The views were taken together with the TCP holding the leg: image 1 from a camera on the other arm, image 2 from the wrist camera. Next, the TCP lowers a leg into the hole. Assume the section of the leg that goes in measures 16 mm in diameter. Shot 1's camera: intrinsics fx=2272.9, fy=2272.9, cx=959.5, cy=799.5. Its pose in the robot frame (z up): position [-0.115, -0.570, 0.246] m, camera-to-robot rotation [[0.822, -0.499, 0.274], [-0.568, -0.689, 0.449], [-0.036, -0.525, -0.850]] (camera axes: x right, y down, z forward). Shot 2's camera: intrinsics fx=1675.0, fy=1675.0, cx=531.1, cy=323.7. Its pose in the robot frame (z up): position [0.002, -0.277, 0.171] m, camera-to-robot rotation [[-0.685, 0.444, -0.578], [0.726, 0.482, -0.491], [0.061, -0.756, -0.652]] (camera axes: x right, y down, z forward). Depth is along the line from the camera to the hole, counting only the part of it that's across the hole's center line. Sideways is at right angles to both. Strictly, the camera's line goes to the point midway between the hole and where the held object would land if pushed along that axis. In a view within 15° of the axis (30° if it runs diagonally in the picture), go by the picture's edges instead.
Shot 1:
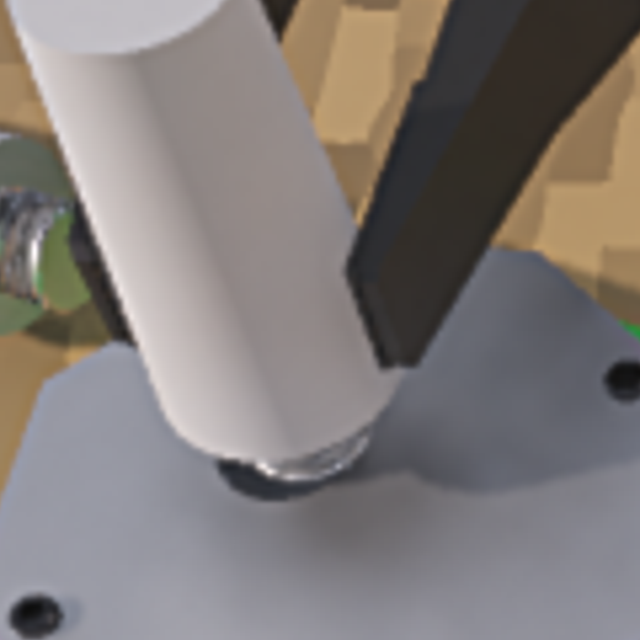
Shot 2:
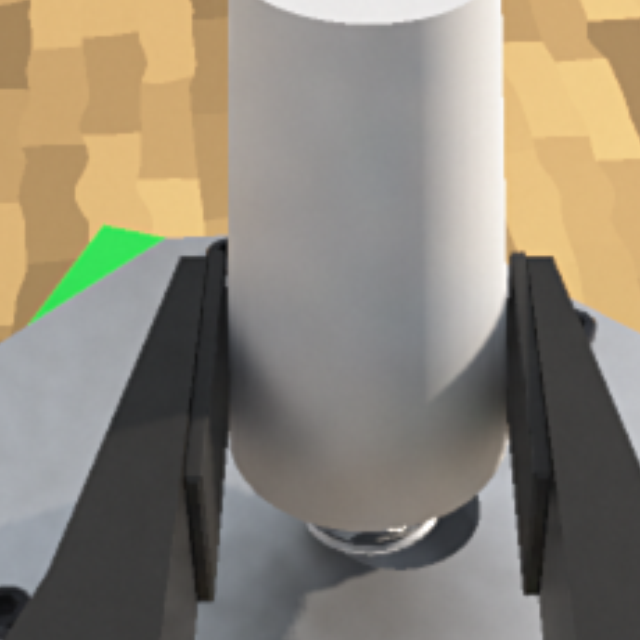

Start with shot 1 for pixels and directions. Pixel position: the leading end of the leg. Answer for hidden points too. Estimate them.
(310,433)
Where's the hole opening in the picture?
(286,445)
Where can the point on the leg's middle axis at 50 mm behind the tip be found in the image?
(177,110)
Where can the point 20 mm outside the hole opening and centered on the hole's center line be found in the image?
(236,331)
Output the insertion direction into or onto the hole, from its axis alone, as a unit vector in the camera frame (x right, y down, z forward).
[0.04, 0.52, 0.85]
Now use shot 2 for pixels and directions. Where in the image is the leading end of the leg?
(370,503)
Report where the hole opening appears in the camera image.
(400,508)
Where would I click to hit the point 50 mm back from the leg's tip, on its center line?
(367,118)
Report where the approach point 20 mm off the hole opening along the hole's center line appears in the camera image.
(402,374)
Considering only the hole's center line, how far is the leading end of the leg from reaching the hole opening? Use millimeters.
1.8 mm
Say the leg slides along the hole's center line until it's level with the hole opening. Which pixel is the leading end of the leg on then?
(370,514)
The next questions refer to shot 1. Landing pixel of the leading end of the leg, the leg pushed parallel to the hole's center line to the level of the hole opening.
(314,442)
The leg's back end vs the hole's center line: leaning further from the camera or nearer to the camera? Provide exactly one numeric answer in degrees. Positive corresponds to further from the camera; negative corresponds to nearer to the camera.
0
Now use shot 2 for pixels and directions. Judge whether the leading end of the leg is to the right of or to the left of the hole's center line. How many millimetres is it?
left, 3.3 mm
